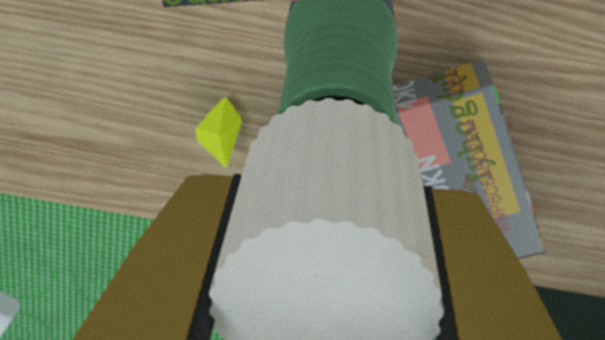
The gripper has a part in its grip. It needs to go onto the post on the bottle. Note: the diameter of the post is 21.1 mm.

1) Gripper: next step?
Tilt the part's back end 2° farther from the camera, pivoting on its leading end. Then slide it straight on.

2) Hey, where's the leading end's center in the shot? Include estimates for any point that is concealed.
(332, 173)

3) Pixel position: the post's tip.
(335, 139)

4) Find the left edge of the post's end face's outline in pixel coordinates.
(276, 135)

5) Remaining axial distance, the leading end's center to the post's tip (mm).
8.8 mm

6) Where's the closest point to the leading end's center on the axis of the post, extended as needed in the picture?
(333, 174)

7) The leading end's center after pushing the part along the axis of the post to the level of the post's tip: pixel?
(334, 138)

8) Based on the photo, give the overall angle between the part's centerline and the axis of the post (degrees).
2°
